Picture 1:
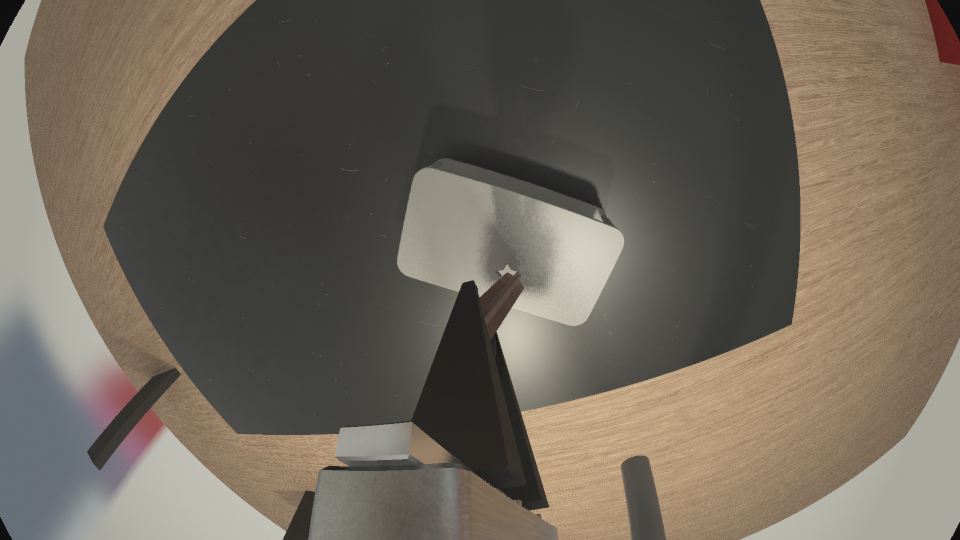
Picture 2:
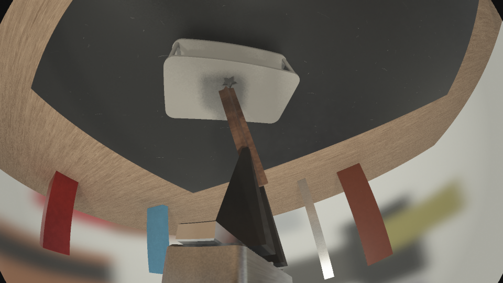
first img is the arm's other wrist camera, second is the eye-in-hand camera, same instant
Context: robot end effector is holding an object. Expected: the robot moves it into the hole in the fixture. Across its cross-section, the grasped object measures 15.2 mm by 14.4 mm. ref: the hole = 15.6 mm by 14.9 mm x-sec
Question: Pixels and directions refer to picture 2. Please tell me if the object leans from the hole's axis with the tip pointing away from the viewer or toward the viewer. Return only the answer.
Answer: Toward

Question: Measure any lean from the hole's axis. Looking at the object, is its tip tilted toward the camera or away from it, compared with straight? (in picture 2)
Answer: toward

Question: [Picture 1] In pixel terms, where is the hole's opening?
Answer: [507, 275]

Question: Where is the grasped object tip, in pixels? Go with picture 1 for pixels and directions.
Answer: [513, 282]

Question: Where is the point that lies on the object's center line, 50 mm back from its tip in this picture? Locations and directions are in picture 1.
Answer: [496, 302]

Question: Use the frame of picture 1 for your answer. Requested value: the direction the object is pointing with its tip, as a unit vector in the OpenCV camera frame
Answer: [0.26, -0.20, 0.94]

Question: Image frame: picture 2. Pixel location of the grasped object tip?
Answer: [225, 90]

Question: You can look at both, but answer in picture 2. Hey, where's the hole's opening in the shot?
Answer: [229, 82]

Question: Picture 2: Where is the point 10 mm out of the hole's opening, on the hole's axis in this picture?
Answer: [230, 88]

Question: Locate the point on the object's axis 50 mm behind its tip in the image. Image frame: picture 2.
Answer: [241, 135]

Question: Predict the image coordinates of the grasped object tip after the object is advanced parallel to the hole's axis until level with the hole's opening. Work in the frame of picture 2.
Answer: [225, 83]

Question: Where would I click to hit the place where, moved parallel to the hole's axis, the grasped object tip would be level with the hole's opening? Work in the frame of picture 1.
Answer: [513, 274]
